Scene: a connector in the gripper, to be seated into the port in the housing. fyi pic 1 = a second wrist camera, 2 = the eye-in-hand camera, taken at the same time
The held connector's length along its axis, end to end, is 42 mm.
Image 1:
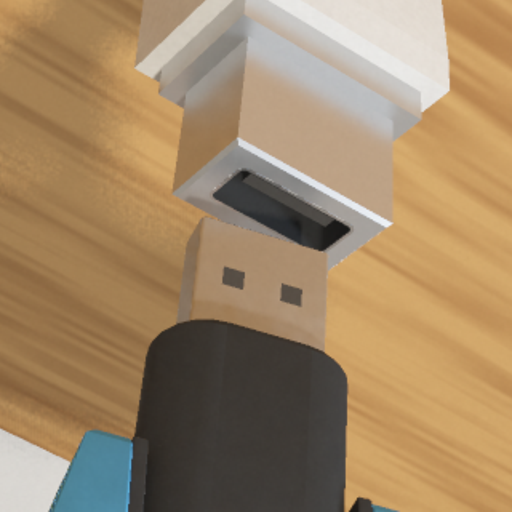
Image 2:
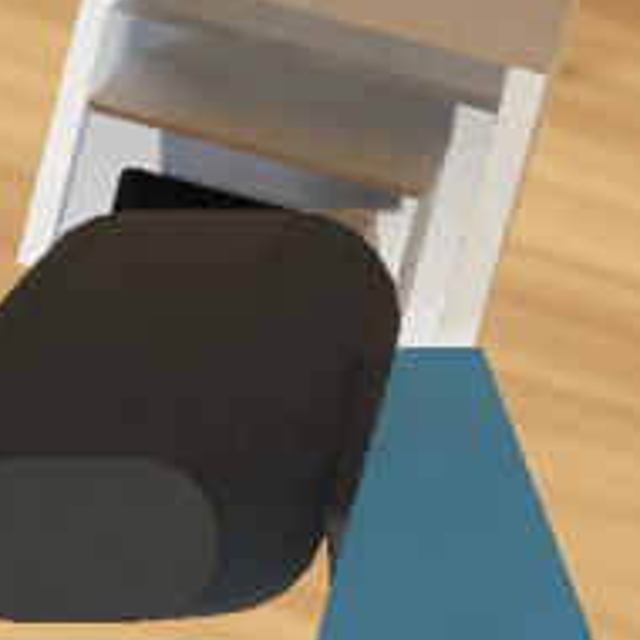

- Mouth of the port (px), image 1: x=282, y=212
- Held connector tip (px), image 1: x=257, y=247
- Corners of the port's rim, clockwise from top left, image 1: x=210, y=195, x=243, y=168, x=353, y=228, x=318, y=254
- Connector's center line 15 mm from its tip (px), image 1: x=244, y=397
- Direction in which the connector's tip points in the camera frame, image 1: [0.07, -0.63, 0.77]
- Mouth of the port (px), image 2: x=232, y=242
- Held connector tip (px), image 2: x=256, y=253
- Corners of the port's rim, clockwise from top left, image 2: x=122, y=162, x=366, y=228, x=341, y=321, x=98, y=257
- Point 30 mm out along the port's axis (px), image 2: x=114, y=420
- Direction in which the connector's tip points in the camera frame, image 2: [-0.03, -0.18, 0.98]
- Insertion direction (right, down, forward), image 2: [-0.03, -0.18, 0.98]
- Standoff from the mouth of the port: 4.2 mm
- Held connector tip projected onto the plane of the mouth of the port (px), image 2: x=269, y=232
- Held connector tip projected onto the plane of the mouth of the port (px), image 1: x=260, y=209
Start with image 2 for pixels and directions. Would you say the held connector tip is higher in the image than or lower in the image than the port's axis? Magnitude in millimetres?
0.5 mm higher
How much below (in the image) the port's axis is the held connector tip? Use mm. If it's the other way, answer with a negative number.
-0.5
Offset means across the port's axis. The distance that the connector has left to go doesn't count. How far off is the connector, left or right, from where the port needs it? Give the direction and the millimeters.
1.9 mm right
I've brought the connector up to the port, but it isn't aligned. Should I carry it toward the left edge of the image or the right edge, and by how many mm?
The left edge, 1.9 mm
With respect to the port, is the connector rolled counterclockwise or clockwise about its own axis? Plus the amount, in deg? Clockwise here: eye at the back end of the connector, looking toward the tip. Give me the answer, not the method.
16 degrees counterclockwise
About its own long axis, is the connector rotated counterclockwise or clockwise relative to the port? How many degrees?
16 degrees counterclockwise
